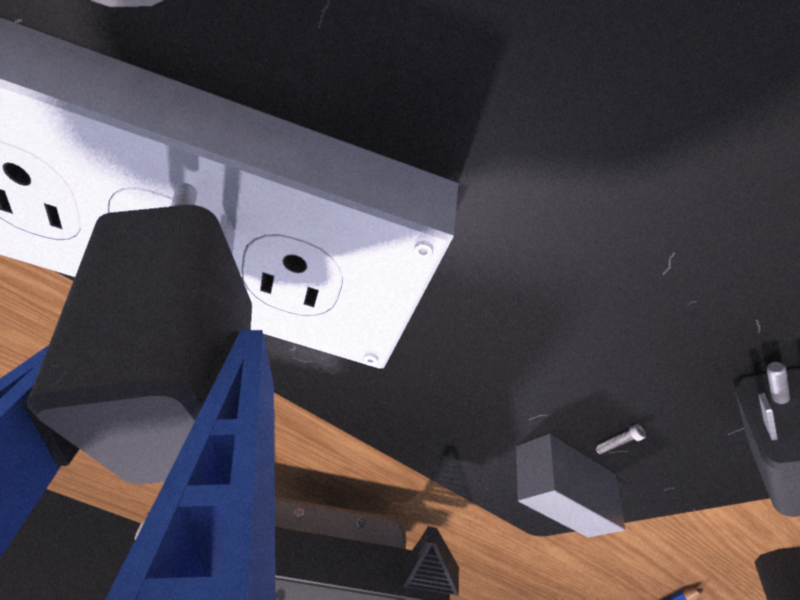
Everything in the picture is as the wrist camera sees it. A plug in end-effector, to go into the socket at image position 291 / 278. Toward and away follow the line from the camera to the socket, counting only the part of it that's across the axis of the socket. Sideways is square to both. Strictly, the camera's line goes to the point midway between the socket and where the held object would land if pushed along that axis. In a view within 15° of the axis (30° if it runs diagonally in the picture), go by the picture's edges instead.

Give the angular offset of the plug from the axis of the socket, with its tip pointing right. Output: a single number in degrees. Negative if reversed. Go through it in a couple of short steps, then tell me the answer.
Tip at x=195, y=209
50 mm back along its center line: x=158, y=397
If it were straight, that would be at x=69, y=385
The difference has a component of 85.4 px right
At about 6.36 px/mm, that's 85.4 / 6.36 = 13.4 mm
Its rear end leans asin(13.4 / 50) = 16° that way, so its tip points left
Answer: -16
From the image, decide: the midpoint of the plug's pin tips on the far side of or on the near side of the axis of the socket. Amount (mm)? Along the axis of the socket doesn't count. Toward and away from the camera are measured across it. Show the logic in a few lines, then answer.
Tip at x=195, y=209, socket at x=291, y=278
Gap along the axis ≈ 2.6 mm
Pushed straight in, it lands at x=199, y=203
Its miss has a component of 23.6 px to the near side
Scale that way ≈ 2.67 px/mm
Offset = 23.6 / 2.67 = 8.8 mm
Answer: Near side, 8.8 mm
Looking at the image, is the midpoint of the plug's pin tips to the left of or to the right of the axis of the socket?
Left
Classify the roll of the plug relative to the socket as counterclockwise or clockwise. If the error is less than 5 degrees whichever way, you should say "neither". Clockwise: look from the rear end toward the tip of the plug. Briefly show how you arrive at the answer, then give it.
Across its tip, its midline runs from x=164, y=212 to x=225, y=206
Matched to the socket, that would run from x=162, y=205 to x=226, y=214
So it's rolled about 19° counterclockwise
Answer: Counterclockwise
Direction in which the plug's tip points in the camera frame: [-0.13, -0.77, 0.62]
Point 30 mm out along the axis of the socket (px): x=254, y=367
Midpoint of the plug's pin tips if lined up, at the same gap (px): x=288, y=285
